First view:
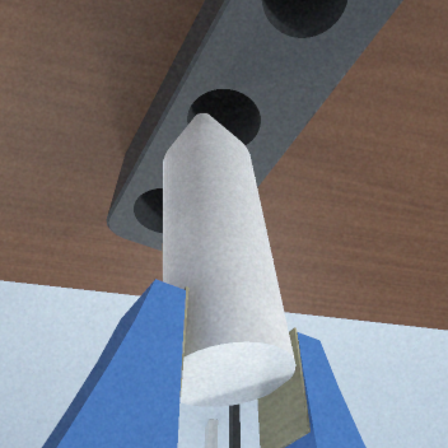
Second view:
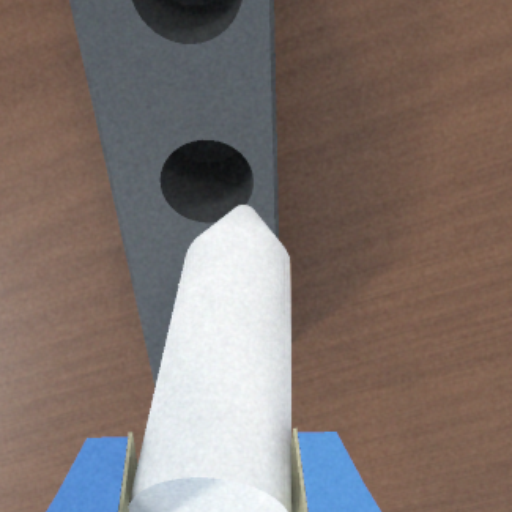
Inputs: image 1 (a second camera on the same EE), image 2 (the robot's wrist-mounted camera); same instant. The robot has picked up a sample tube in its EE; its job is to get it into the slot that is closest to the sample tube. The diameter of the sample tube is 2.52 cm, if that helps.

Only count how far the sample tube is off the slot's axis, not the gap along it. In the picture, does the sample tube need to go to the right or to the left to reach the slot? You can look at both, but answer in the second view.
It needs to go to the left.

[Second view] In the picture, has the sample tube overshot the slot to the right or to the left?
It has overshot to the right.

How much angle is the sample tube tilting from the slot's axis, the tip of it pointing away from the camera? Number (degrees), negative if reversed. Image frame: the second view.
-2

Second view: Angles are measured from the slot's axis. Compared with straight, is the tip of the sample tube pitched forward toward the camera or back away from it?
The tip is pitched forward toward the camera.

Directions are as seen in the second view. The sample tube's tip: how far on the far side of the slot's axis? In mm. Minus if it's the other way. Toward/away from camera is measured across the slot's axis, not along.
3.2
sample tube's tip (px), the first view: (202, 121)
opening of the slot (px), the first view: (224, 121)
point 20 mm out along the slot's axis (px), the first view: (223, 155)
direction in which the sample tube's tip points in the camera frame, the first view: [-0.16, -0.66, 0.73]
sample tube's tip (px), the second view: (244, 214)
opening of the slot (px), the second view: (207, 183)
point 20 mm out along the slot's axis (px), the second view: (206, 221)
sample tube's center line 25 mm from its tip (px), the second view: (237, 274)
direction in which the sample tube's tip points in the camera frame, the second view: [0.04, -0.64, 0.77]
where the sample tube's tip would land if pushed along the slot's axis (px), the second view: (242, 192)
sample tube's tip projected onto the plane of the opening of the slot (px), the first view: (204, 102)
